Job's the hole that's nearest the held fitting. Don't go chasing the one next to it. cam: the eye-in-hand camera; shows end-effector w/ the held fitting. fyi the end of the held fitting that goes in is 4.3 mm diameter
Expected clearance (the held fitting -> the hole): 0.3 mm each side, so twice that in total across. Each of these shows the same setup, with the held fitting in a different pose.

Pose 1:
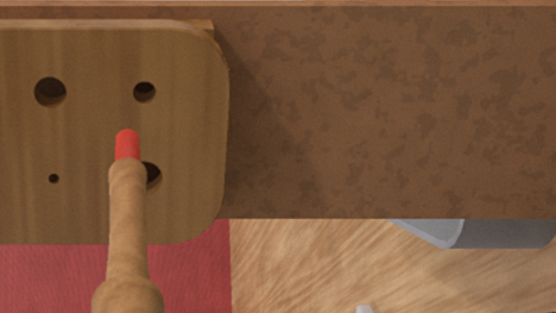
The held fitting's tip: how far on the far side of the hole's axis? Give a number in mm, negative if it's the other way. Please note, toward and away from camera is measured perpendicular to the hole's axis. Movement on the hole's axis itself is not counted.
-1
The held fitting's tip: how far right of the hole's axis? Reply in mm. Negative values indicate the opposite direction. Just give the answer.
-3
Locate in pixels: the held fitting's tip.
[127, 139]
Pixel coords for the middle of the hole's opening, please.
[144, 92]
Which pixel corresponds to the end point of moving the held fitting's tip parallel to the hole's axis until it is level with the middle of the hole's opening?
[127, 89]

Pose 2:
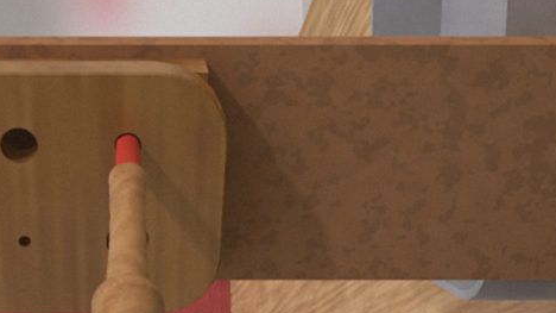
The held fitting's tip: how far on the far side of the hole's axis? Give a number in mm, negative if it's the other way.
0
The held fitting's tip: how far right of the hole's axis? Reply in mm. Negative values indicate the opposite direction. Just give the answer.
0
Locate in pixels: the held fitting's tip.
[127, 145]
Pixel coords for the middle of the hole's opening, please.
[127, 145]
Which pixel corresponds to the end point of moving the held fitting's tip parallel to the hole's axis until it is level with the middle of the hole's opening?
[127, 145]

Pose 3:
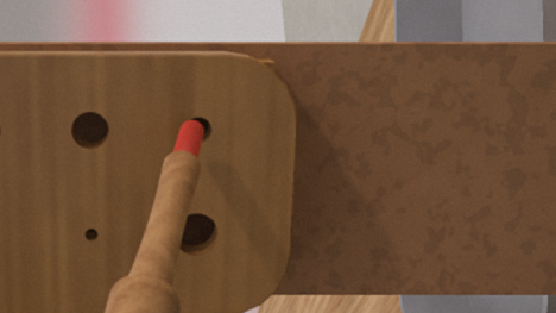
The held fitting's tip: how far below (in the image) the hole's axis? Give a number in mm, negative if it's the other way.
0
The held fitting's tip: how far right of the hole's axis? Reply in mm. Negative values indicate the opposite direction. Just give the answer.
-1
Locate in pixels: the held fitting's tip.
[192, 130]
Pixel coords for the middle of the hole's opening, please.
[198, 130]
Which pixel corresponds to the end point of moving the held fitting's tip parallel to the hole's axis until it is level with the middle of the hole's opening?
[190, 127]

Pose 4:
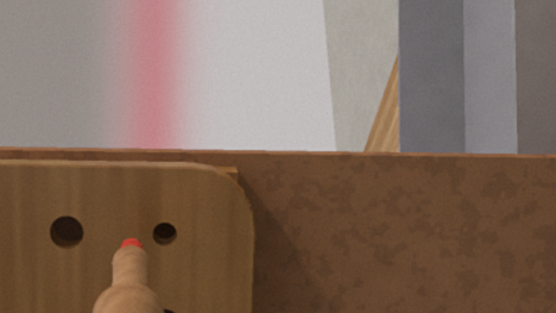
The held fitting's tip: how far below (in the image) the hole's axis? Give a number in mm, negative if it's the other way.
0
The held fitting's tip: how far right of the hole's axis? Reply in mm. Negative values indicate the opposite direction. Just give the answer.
-6
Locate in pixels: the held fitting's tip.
[131, 249]
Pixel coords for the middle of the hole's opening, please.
[164, 234]
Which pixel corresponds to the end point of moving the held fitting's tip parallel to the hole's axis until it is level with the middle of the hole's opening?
[134, 235]

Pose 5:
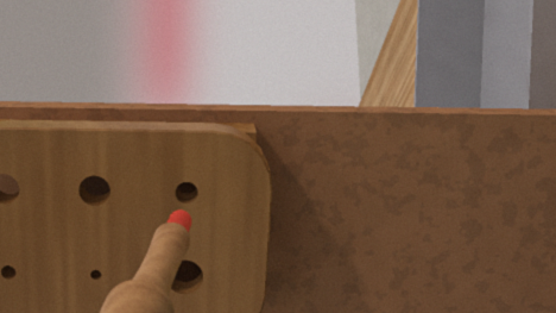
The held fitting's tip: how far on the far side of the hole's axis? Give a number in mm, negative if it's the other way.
-3
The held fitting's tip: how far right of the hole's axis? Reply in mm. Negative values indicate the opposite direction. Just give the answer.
-1
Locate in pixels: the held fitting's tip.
[180, 221]
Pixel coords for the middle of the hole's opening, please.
[186, 192]
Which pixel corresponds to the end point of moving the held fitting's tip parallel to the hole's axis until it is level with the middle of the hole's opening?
[182, 179]

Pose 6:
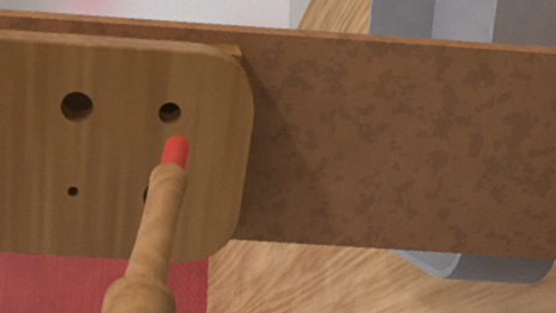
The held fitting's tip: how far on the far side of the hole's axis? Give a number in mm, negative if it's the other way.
-4
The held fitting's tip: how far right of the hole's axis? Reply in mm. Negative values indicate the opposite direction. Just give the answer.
1
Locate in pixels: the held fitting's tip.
[177, 146]
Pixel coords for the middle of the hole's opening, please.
[169, 113]
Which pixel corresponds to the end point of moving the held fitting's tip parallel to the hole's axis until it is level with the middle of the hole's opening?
[170, 93]

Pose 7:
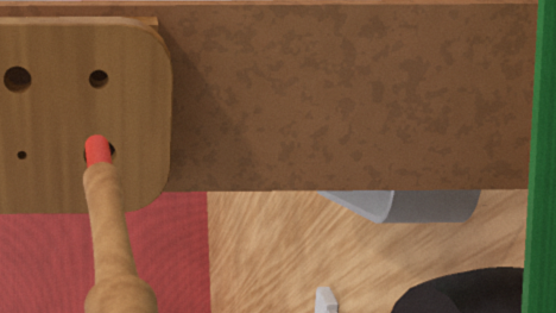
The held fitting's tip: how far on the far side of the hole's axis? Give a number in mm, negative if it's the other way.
-6
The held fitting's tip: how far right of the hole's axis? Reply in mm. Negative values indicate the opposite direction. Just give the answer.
0
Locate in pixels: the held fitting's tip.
[96, 145]
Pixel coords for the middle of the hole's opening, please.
[98, 79]
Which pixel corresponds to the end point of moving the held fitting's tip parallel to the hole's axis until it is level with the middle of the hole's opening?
[100, 54]

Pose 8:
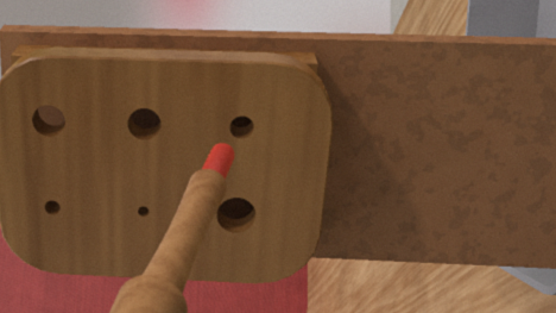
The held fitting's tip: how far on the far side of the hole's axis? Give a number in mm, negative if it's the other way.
-3
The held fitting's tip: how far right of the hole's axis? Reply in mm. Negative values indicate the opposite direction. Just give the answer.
-4
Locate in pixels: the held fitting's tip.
[222, 154]
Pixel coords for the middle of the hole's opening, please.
[241, 127]
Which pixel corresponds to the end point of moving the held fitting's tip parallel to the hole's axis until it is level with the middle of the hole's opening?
[222, 114]
